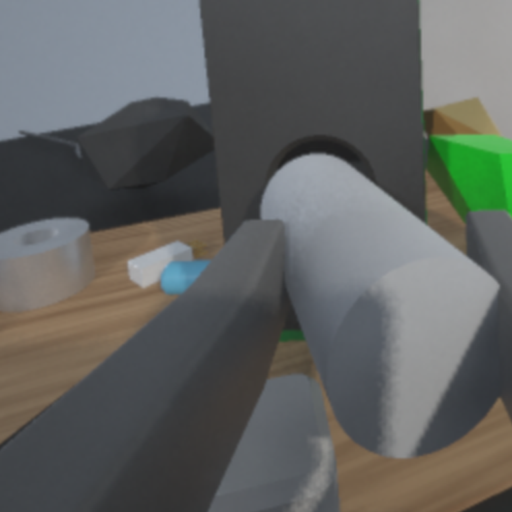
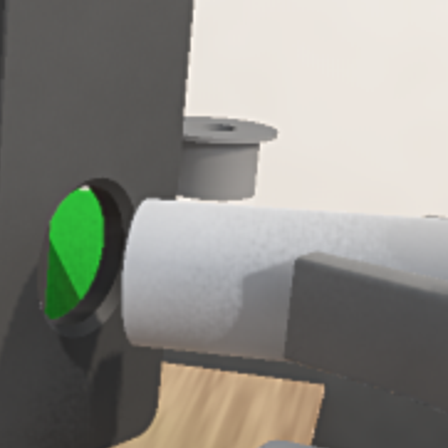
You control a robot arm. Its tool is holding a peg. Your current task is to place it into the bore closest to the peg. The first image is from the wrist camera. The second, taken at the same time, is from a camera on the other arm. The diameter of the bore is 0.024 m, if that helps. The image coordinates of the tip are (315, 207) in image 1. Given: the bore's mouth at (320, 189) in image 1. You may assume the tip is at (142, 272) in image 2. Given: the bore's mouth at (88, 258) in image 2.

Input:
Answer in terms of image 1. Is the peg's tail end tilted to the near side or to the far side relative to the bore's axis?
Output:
near side
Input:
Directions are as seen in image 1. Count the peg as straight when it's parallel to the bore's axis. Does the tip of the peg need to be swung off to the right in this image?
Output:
Yes.
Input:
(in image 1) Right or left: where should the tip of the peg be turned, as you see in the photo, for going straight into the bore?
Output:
right
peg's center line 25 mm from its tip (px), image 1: (345, 248)
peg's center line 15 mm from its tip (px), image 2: (236, 280)
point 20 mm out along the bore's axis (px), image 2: (191, 284)
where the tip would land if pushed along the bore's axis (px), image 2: (88, 258)
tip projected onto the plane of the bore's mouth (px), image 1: (320, 190)
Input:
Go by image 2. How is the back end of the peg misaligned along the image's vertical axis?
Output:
Tilted up
